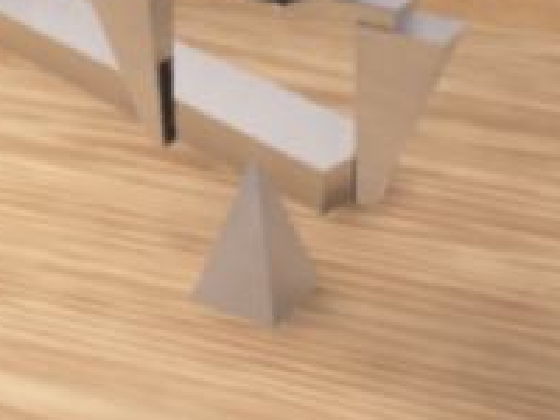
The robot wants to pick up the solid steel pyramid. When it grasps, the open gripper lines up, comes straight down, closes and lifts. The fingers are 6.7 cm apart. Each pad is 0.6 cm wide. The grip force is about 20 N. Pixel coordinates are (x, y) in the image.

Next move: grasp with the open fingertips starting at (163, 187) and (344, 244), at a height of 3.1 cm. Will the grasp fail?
No.
